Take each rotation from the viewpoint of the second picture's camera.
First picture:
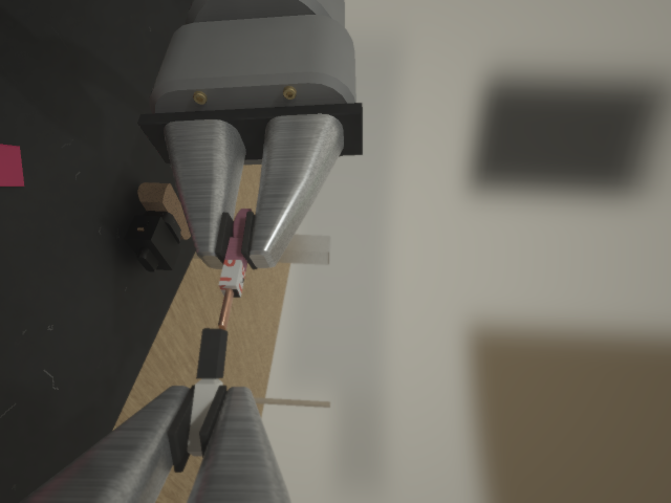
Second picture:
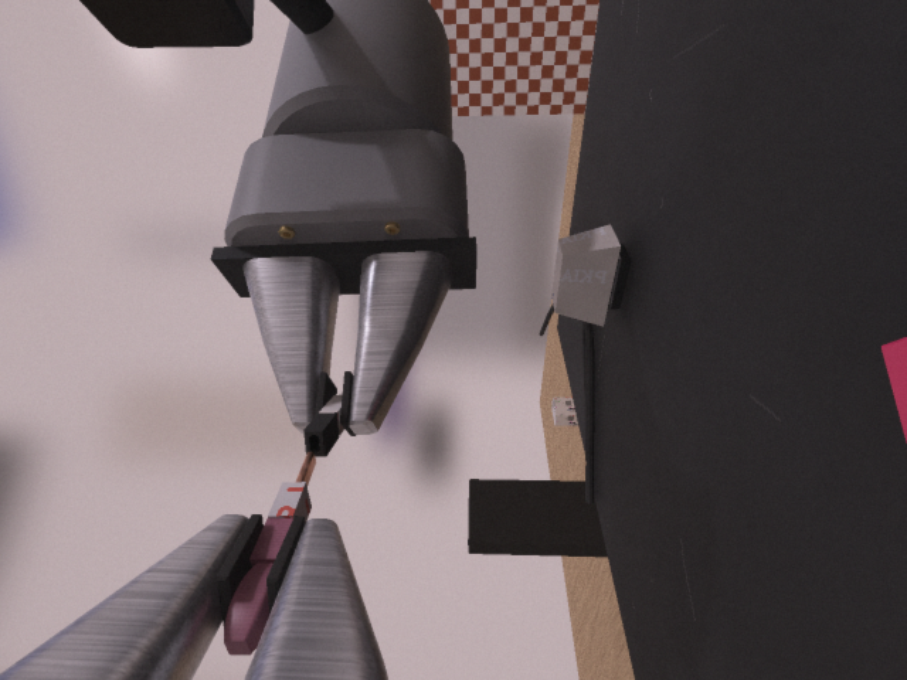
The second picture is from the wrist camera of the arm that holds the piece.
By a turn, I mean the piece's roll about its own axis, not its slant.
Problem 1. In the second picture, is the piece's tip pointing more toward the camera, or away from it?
away
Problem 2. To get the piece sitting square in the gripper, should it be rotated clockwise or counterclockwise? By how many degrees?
5° clockwise
